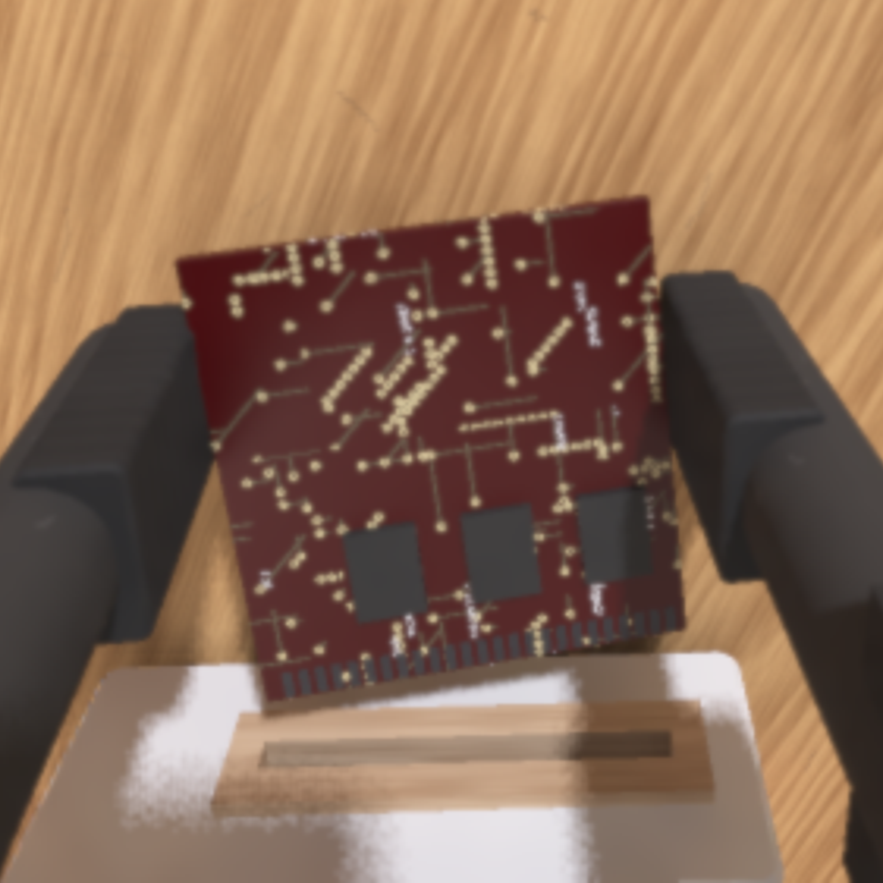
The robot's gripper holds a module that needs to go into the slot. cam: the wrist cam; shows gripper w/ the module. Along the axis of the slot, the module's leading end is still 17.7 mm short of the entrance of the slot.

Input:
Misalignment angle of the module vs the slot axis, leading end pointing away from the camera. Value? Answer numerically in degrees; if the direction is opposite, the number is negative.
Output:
-6.2
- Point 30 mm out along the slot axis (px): (457, 571)

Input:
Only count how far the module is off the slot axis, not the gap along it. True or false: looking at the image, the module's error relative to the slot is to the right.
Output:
True

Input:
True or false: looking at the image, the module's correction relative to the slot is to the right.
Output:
False
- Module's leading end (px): (480, 662)
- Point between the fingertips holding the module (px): (441, 357)
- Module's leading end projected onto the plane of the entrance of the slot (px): (485, 764)

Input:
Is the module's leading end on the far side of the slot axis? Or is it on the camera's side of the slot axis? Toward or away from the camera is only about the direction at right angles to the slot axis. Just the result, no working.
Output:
Camera's side

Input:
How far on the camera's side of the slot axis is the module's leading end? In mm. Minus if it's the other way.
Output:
2.6
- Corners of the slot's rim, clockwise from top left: (264, 741), (671, 730), (674, 757), (256, 768)
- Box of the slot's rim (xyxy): [256, 730, 674, 768]

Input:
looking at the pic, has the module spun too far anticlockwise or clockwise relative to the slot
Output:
anticlockwise

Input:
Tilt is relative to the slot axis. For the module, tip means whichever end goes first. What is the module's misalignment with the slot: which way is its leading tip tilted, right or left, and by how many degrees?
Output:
Right, 4.6 degrees

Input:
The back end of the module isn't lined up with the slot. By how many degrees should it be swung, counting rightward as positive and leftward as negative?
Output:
+4.6°
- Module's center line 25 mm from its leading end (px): (455, 488)
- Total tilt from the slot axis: 7.7 degrees
